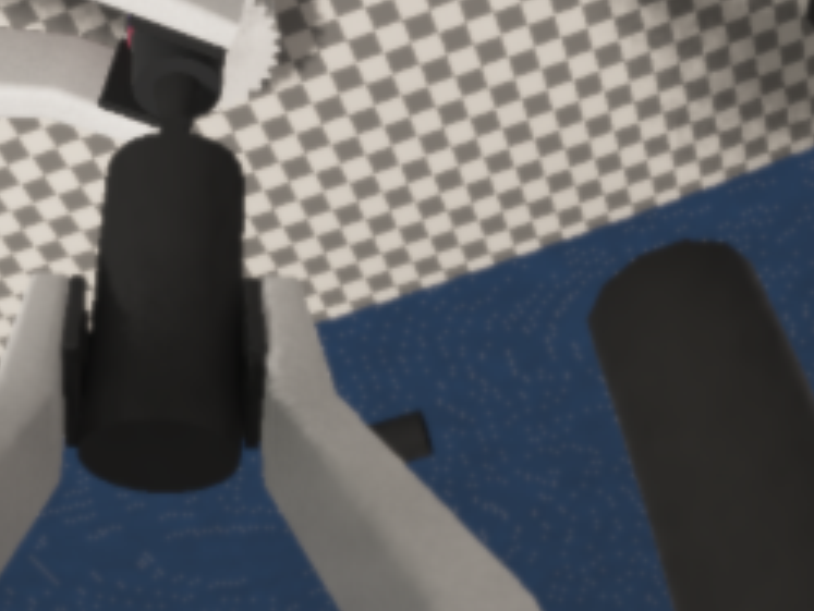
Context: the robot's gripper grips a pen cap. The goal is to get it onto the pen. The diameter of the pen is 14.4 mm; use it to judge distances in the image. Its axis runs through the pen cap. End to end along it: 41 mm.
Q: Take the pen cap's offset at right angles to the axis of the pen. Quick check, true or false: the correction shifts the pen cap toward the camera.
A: False
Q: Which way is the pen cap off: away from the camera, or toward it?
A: toward
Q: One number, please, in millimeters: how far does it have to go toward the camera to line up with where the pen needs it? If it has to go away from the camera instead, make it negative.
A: -3.3 mm
